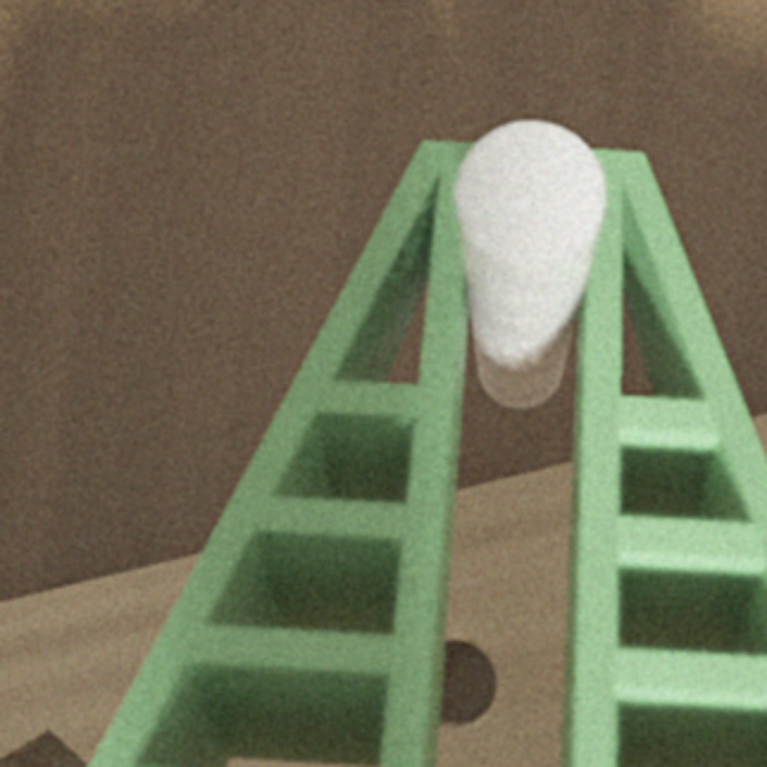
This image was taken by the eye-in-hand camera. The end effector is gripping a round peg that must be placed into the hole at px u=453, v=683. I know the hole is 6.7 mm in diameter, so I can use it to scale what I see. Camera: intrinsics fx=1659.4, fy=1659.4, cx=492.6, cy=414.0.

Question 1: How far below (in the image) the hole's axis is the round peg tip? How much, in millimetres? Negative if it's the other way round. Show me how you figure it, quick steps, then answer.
Tip at (520, 366), hole at (453, 683)
Gap along the axis ≈ 5.2 mm
Pushed straight in, it lands at (524, 375)
Its miss has a component of 307.8 px up in the image
Scale that way ≈ 12.9 px/mm
Offset = 307.8 / 12.9 = 23.9 mm
Answer: -23.9
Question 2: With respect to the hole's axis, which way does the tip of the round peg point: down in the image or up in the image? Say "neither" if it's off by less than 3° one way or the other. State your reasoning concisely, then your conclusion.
Tip at (520, 366)
50 mm back along its center line: (529, 212)
If it were straight, that would be at (459, 211)
The difference has a component of 2.3 px down in the image
At about 21.63 px/mm, that's 2.3 / 21.63 = 0.1 mm
Its back end leans asin(0.1 / 50) = 0° that way
Answer: neither
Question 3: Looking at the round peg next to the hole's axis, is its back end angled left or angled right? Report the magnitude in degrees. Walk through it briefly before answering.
Tip at (520, 366)
50 mm back along its center line: (529, 212)
If it were straight, that would be at (459, 211)
The difference has a component of 69.3 px right
At about 22.02 px/mm, that's 69.3 / 22.02 = 3.1 mm
Its back end leans asin(3.1 / 50) = 4° that way, so its tip points left
Answer: 4° right
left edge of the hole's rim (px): (410, 683)
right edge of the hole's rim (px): (496, 683)
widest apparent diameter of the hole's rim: 88 px
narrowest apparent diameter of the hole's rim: 86 px
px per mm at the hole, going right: 12.9
